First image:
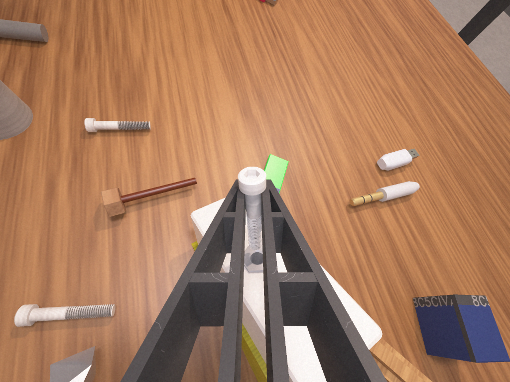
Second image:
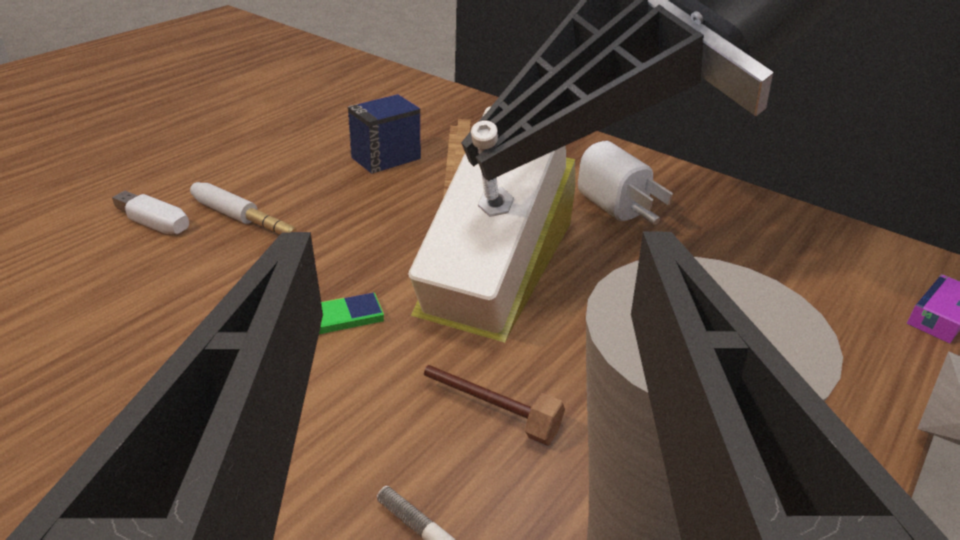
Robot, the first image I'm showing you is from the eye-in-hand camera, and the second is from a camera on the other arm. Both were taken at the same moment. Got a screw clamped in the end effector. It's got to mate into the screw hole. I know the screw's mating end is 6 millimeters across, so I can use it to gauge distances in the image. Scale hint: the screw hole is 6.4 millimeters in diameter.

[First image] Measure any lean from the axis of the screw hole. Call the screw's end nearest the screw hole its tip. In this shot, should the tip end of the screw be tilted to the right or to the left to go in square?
It should be tilted to the left.
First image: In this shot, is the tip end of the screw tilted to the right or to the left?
It's tilted to the right.
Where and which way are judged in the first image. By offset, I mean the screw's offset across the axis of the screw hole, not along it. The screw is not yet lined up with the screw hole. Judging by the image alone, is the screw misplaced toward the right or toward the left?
Toward the left
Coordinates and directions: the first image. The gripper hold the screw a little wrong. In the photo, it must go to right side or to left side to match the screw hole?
Right side
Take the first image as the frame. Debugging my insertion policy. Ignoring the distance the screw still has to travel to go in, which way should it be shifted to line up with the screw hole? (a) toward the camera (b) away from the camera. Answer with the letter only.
a
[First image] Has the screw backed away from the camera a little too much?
Yes
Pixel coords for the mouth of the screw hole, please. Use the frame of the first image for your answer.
(257, 257)
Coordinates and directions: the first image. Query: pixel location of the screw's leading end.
(255, 244)
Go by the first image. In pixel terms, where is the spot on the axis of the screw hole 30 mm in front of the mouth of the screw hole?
(258, 211)
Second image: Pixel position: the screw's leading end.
(491, 194)
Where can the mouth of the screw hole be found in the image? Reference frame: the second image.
(495, 200)
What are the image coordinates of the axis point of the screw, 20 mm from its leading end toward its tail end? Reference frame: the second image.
(487, 163)
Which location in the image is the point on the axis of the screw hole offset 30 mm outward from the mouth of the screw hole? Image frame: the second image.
(488, 153)
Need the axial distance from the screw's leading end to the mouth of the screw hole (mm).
6.7
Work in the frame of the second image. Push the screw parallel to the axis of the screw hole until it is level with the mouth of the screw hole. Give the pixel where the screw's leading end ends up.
(493, 204)
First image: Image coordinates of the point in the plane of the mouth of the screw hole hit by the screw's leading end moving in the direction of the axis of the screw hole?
(255, 253)
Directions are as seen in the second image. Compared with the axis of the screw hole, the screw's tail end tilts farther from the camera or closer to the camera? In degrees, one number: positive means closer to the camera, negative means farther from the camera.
1
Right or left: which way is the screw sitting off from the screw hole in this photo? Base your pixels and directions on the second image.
left
